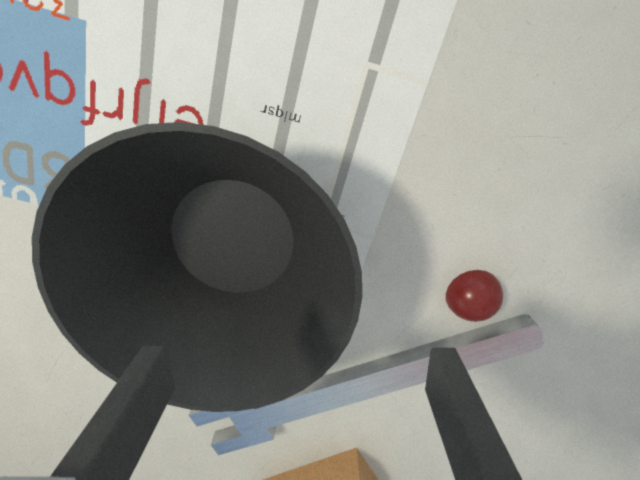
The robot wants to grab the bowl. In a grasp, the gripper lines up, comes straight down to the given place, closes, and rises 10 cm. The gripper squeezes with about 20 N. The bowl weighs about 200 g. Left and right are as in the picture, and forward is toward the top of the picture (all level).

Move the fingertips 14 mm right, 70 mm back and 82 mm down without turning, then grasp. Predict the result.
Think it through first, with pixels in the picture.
Open fingertips: (258, 361) and (403, 362)
Their height above the table: 37 mm
Way in: a finger hits the bowl at (234, 409).
Answer: A finger hits the bowl on the way in.

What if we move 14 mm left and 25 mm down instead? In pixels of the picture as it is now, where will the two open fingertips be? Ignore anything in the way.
(163, 326) and (380, 327)
